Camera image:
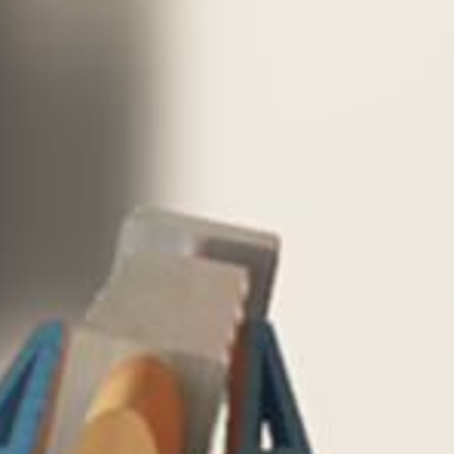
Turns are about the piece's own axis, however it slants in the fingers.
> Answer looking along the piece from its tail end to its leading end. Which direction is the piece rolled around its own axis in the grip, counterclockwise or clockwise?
clockwise
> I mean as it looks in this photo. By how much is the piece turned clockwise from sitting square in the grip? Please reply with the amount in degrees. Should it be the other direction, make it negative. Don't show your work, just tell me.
11.5
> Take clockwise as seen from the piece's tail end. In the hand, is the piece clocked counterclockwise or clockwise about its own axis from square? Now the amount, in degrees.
clockwise, 11.5°
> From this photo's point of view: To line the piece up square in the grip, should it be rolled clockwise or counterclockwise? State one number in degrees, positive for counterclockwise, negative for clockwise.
11.5
